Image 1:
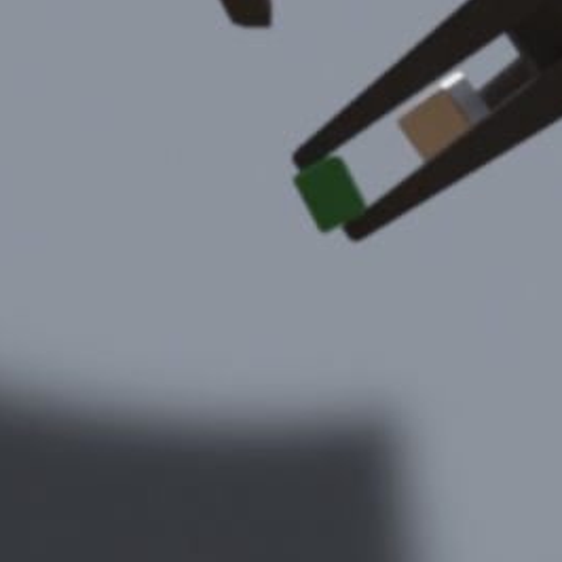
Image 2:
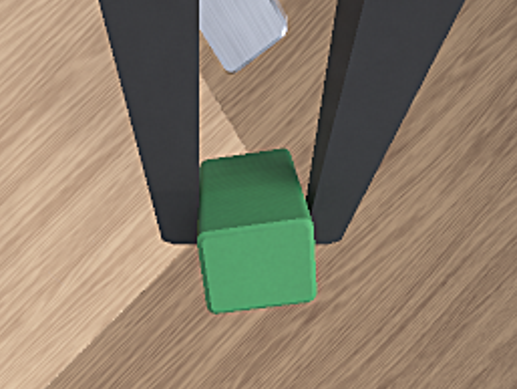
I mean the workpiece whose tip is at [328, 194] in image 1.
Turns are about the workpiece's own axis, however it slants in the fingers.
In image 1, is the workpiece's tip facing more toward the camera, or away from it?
Toward

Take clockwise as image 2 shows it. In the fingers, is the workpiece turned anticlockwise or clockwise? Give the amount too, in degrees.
Anticlockwise, 8 deg

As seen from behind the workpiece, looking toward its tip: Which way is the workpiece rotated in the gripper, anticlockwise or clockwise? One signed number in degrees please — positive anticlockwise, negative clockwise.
8

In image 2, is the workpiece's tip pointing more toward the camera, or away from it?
Away

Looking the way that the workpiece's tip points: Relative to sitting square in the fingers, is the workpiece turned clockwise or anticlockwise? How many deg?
Anticlockwise, 8 deg

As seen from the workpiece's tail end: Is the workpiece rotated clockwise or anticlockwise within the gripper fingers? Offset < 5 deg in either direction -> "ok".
Anticlockwise
